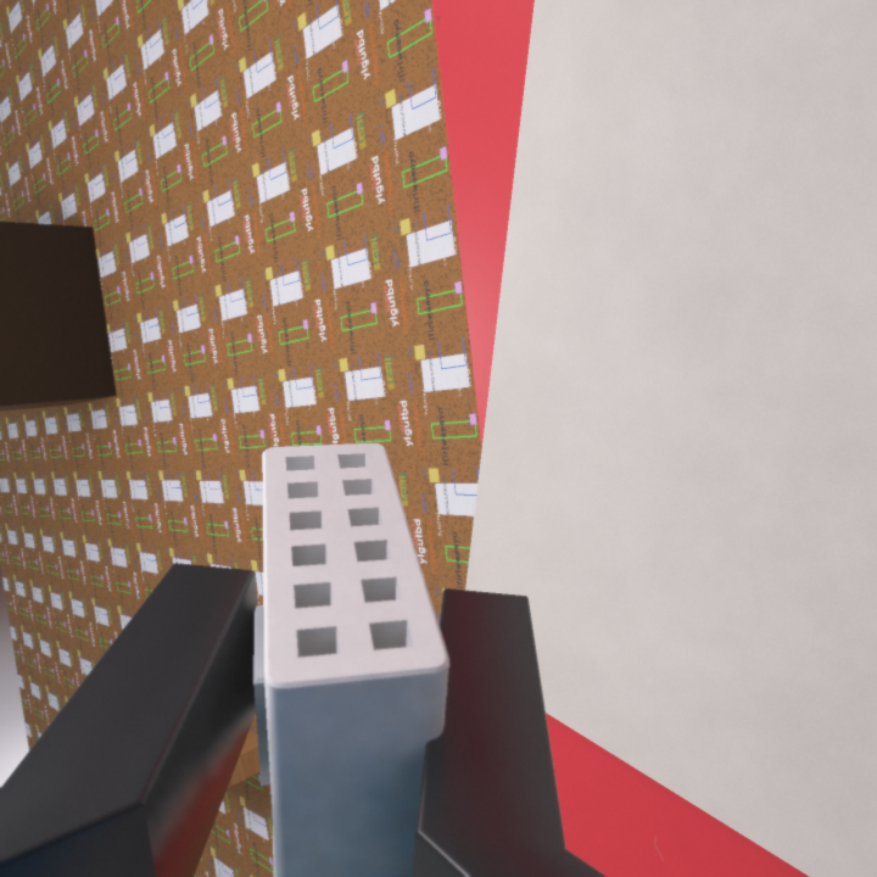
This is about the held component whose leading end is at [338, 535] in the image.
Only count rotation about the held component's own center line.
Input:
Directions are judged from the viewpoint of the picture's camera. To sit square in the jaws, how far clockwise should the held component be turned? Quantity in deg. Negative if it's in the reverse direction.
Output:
16

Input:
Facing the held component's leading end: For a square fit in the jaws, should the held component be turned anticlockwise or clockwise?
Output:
Clockwise
